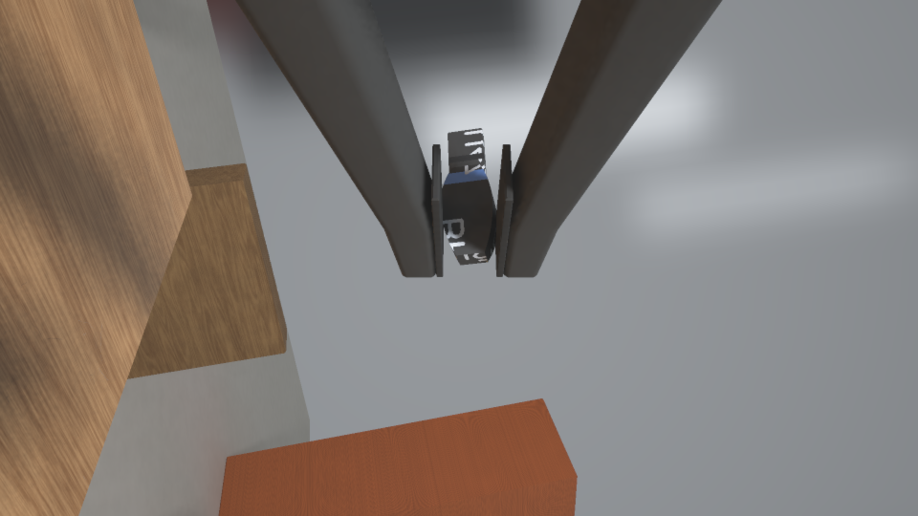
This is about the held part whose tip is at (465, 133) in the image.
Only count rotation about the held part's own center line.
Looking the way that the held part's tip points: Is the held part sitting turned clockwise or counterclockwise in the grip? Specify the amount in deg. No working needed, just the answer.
10° counterclockwise
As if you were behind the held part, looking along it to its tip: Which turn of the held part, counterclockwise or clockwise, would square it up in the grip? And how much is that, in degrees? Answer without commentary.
10° clockwise
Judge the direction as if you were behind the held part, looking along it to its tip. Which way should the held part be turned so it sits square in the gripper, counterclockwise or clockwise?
Clockwise
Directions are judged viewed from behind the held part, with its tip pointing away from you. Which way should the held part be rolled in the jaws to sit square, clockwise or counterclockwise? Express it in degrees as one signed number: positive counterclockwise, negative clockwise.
-10
